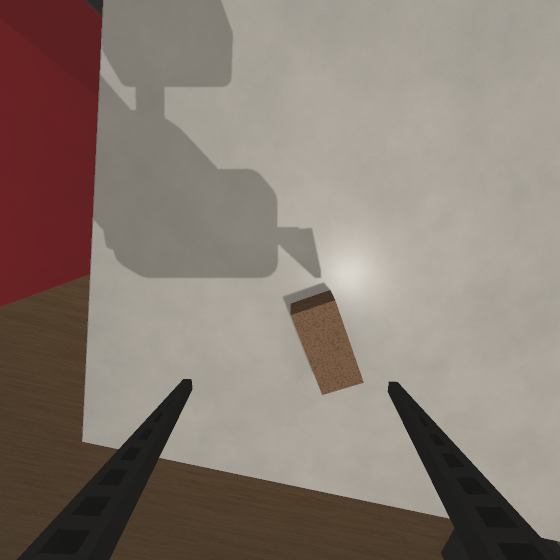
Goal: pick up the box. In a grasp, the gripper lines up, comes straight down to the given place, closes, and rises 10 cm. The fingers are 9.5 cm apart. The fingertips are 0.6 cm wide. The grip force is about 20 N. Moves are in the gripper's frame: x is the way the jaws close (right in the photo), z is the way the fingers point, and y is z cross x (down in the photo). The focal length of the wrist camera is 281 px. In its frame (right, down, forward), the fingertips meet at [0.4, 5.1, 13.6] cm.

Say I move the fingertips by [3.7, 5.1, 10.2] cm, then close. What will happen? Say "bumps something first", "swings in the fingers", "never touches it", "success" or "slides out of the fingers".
success
